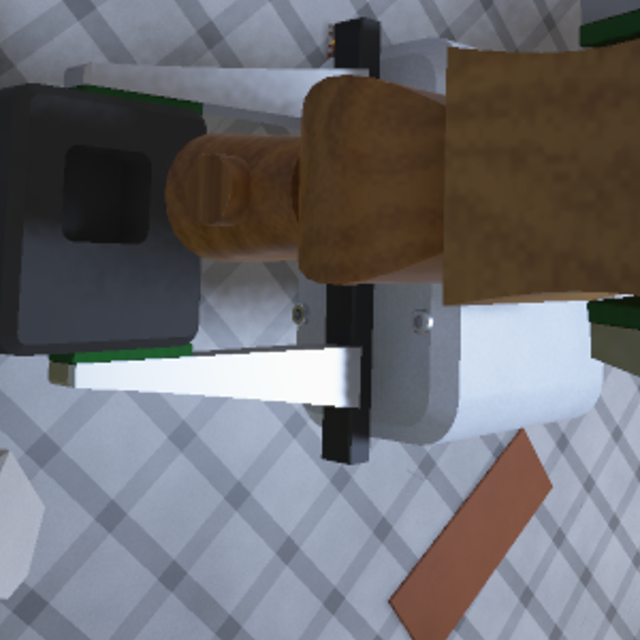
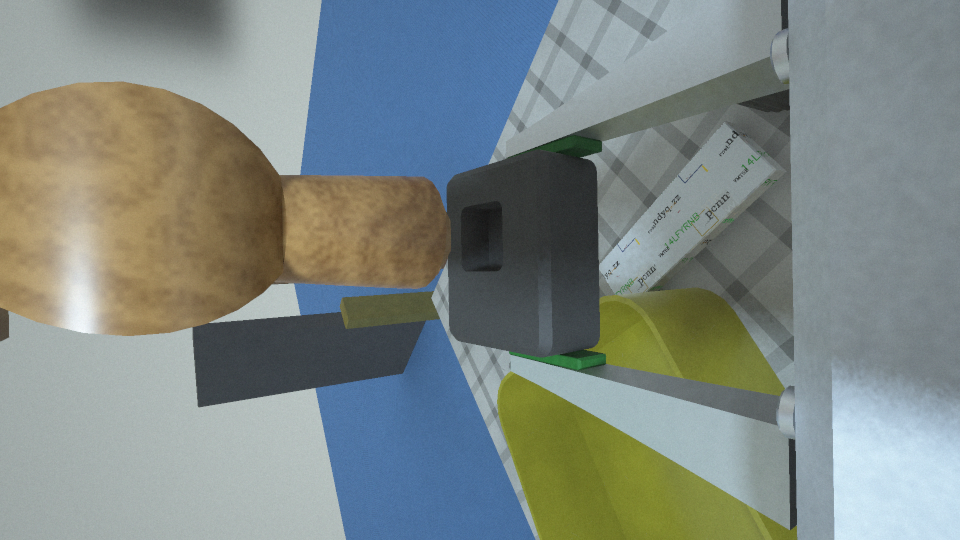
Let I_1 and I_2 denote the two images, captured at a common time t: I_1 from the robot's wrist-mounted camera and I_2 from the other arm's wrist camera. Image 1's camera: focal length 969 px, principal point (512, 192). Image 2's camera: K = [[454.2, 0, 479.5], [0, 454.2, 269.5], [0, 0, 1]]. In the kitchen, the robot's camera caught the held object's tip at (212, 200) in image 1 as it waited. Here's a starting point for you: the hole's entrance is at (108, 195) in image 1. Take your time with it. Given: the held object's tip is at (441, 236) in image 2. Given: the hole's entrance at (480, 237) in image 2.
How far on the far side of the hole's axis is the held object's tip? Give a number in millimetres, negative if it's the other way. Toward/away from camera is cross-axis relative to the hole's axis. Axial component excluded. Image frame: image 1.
7.8
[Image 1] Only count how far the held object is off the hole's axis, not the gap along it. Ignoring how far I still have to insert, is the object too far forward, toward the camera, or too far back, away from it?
It's too far back.
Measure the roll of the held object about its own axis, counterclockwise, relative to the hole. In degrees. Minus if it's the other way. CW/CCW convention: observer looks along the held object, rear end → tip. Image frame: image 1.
0.4
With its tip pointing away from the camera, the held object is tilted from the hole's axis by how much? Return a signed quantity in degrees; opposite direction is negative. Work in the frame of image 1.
0.0
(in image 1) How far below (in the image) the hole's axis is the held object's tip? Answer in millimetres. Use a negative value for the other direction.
1.6
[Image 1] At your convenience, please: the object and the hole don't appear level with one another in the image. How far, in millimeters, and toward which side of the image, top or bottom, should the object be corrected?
Toward the top, 1.6 mm
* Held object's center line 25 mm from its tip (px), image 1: (327, 195)
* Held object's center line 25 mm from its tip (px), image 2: (301, 232)
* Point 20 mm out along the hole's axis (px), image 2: (398, 235)
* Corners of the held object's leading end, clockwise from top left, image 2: (431, 221), (450, 217), (451, 252), (432, 254)
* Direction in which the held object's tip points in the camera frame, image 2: [0.79, -0.02, 0.61]
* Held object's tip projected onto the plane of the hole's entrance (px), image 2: (504, 238)
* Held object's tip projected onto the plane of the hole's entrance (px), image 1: (152, 203)
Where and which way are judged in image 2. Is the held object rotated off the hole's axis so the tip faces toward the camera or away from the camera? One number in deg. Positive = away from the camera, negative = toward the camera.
0.0
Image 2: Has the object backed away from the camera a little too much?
No
